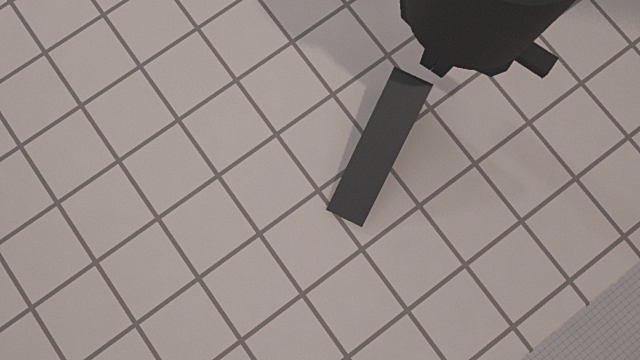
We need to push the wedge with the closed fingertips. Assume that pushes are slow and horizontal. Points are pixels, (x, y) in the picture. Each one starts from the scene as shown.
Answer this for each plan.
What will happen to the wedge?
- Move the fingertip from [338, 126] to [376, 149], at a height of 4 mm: It slides, and turns counterclockwise by about 15° (seen from above).
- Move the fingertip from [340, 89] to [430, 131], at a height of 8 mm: It slides, and turns clockwise by about 50° (seen from above).
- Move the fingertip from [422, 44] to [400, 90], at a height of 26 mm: It slides along with almost no turn.
